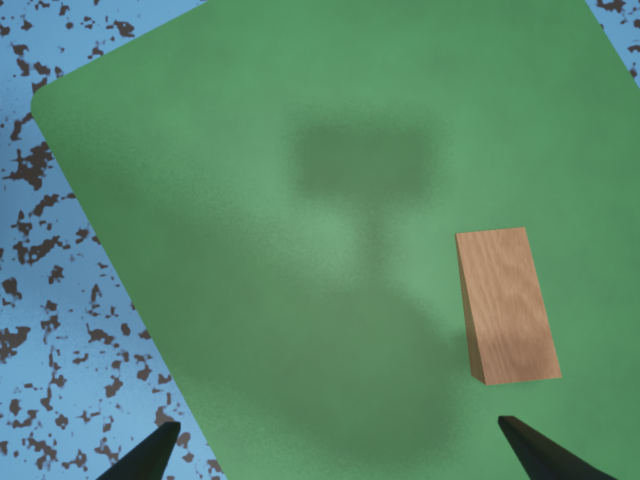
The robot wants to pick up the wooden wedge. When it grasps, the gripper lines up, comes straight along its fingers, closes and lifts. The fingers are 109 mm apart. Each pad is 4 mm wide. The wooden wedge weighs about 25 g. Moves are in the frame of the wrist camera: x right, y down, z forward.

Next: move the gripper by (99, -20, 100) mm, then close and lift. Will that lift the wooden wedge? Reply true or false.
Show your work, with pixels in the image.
Open fingertips: (411, 316) and (600, 314)
Their height above the table: 7 mm
Way in: clear.
The fingers overlap it by 10 mm from their tips.
Width at the pads: 40 mm
Once gripped, the pads press on it about 5° from head-on.
Weight: about 25 g
Center of mass: (504, 319)
The pads can hold that.
Answer: true
